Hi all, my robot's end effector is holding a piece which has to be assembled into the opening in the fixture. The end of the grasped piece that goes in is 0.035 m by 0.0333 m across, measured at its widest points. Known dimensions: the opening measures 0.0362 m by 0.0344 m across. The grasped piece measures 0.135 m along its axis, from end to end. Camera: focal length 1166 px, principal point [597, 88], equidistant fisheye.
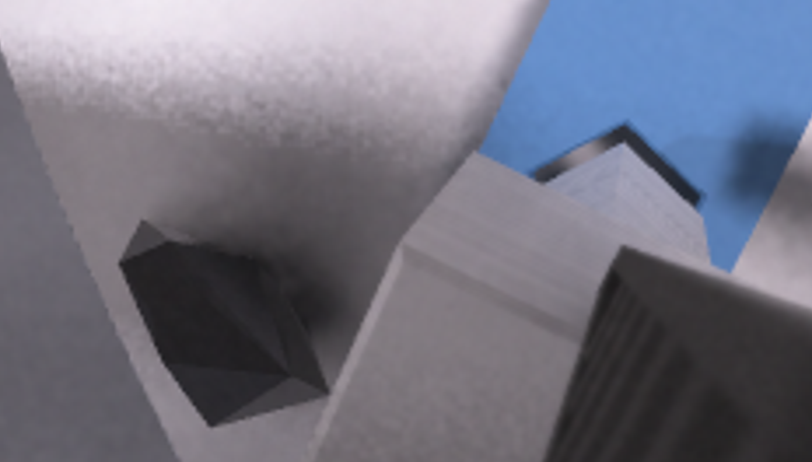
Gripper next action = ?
It's lined up and straight, so push it straight in.
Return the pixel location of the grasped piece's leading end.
[611, 232]
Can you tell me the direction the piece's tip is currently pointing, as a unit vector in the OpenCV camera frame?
[0.05, -0.13, 0.99]
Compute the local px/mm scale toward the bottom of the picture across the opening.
4.6
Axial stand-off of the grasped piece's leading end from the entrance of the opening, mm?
Hard to tell when looking along the axis: roughly 11 to 37 mm. A look from the side would settle it.
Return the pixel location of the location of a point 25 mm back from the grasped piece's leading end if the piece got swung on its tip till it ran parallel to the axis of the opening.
[605, 269]
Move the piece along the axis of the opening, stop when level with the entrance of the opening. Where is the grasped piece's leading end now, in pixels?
[613, 211]
